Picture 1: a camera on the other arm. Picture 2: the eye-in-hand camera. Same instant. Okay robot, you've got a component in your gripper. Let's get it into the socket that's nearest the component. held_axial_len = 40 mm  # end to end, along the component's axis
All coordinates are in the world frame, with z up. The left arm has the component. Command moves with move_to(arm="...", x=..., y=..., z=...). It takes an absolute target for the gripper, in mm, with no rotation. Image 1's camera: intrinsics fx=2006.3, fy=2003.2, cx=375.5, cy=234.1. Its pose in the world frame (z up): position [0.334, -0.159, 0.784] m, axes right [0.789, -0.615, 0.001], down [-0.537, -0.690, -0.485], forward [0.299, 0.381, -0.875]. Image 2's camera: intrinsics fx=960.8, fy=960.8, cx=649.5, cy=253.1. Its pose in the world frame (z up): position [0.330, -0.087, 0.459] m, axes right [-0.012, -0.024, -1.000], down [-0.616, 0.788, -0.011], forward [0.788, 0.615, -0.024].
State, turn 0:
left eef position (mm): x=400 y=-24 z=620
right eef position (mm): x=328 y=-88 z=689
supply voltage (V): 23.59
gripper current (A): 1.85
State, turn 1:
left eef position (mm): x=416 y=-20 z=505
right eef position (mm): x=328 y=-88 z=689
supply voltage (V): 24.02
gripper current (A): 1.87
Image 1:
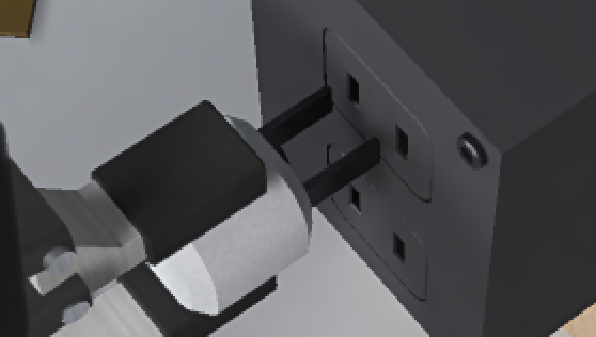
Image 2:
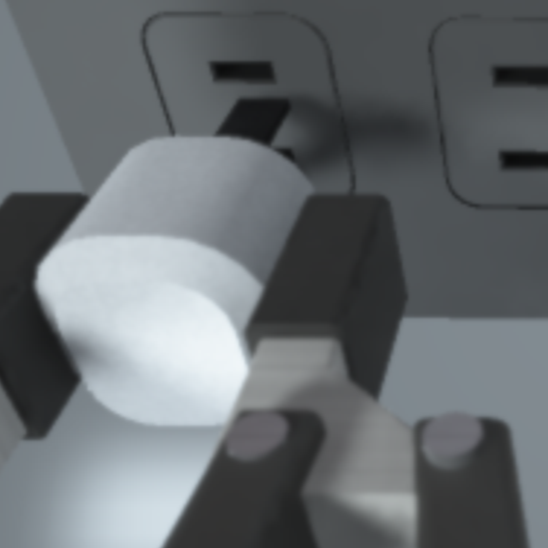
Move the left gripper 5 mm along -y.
move_to(arm="left", x=416, y=-25, z=505)
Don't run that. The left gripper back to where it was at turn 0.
move_to(arm="left", x=400, y=-24, z=620)
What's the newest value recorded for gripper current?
1.87 A
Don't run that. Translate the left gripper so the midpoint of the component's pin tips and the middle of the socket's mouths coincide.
move_to(arm="left", x=418, y=-23, z=508)
